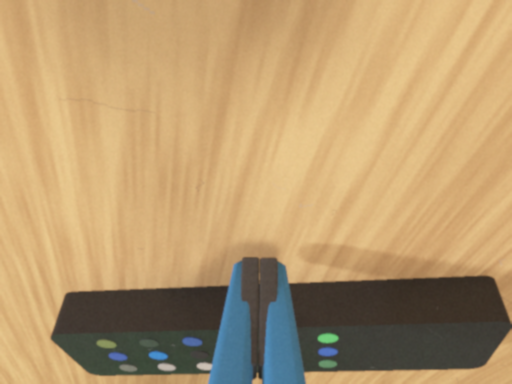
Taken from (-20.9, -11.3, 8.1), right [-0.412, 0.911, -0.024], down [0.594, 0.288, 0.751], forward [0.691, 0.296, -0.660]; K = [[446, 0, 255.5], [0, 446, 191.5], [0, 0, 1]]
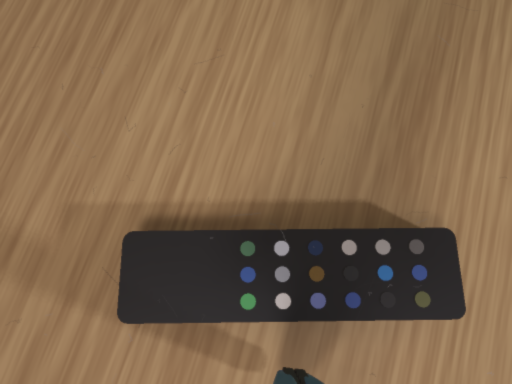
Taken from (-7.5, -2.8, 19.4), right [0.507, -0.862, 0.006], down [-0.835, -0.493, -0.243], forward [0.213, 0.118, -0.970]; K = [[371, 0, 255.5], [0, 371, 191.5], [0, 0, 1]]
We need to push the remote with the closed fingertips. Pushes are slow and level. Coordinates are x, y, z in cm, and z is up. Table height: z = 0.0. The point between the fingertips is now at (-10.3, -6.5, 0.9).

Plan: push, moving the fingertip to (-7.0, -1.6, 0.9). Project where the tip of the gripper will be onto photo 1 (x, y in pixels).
(338, 337)

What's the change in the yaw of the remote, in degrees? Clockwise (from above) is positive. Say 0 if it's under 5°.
23
